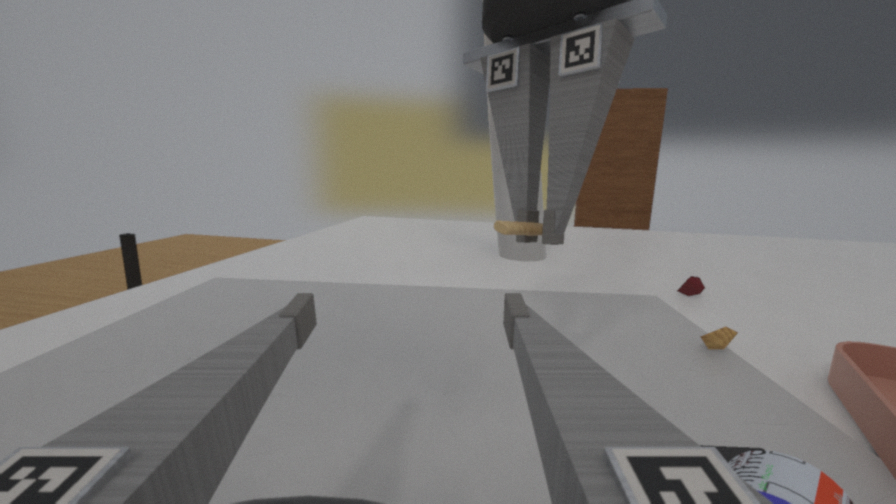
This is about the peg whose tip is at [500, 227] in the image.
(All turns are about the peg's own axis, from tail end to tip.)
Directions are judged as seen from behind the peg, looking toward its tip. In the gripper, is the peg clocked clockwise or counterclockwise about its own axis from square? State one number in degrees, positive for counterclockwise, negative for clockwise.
19
